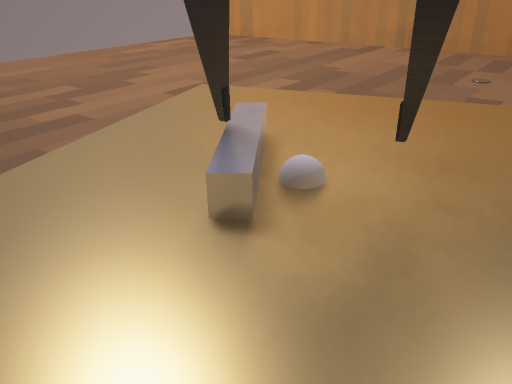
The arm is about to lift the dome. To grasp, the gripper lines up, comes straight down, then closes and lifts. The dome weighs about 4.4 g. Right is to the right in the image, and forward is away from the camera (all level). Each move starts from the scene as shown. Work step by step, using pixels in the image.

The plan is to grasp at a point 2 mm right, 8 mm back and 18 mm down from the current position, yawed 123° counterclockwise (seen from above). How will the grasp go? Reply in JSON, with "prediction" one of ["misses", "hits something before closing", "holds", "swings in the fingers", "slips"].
Open fingertips: (288, 133) and (338, 199)
Their height above the table: 12 mm
Way in: clear.
The fingers overlap it by 3 mm from their tips.
They meet a corner or a slope.
That's too steep for friction to hold.
Answer: {"prediction": "slips"}

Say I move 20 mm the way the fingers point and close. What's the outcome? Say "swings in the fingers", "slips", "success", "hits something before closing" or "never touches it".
Open fingertips: (230, 148) and (391, 171)
Their height above the table: 10 mm
Way in: a finger hits the steel bar at (225, 127).
Answer: hits something before closing
